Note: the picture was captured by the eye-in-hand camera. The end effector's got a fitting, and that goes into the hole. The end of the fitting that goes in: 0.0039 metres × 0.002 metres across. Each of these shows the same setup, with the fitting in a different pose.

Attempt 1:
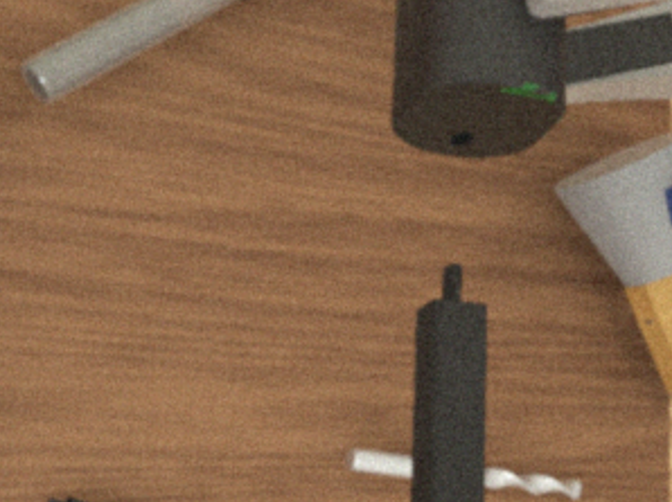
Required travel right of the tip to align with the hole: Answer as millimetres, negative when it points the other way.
0.7
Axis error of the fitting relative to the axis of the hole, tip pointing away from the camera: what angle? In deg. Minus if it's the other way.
0
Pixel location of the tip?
(452, 267)
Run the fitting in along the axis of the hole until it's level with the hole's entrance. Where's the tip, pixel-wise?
(455, 149)

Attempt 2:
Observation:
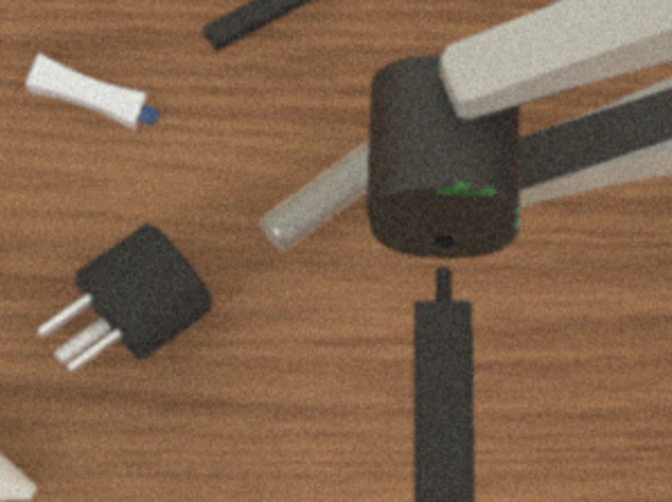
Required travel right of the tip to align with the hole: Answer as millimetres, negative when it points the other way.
0.0
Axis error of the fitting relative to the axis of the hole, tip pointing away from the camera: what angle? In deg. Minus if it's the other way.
0
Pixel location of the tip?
(443, 271)
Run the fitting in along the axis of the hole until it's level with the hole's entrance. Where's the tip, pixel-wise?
(444, 238)

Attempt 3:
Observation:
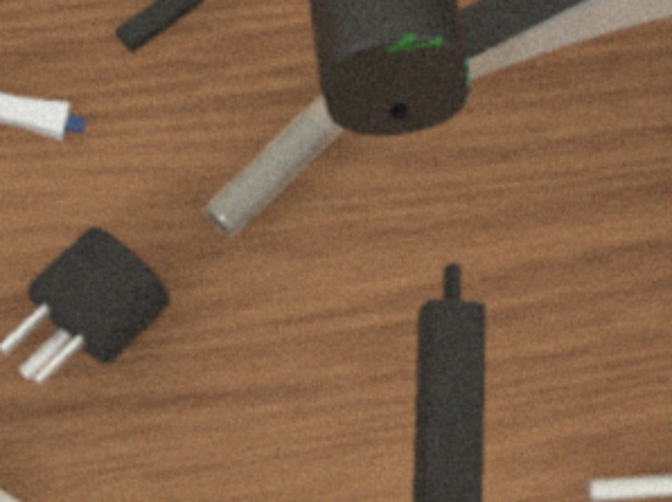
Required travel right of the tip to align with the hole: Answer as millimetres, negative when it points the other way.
-3.3
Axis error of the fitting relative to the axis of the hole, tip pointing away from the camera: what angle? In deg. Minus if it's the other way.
-5
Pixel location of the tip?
(452, 267)
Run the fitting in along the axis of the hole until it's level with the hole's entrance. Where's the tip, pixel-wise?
(424, 102)

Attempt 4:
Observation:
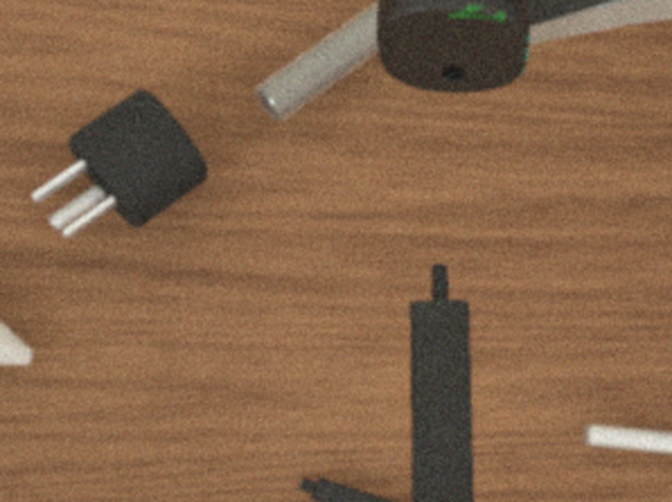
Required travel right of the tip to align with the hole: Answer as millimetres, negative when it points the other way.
1.0
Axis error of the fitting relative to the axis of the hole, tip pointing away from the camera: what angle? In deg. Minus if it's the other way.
1
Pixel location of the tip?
(439, 267)
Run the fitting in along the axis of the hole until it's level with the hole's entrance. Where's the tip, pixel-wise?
(444, 72)

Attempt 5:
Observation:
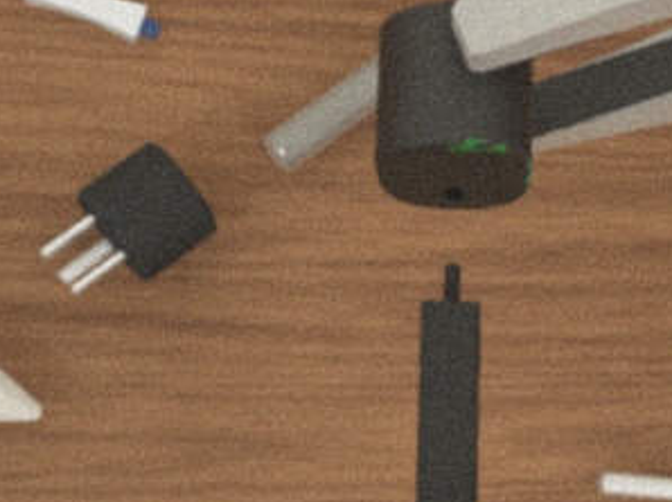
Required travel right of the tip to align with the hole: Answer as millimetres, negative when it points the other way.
0.0
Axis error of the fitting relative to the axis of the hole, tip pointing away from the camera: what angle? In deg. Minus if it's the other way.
0
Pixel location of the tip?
(452, 267)
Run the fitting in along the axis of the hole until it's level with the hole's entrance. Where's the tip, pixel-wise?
(454, 194)

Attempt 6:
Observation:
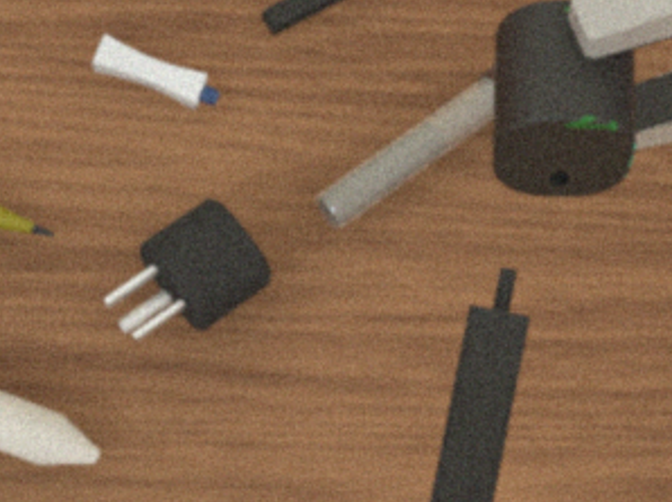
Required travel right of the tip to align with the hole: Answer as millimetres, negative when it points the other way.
6.1
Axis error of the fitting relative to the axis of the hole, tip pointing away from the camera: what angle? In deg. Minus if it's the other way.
-14
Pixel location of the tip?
(508, 270)
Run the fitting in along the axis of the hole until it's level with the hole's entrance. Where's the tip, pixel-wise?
(510, 119)
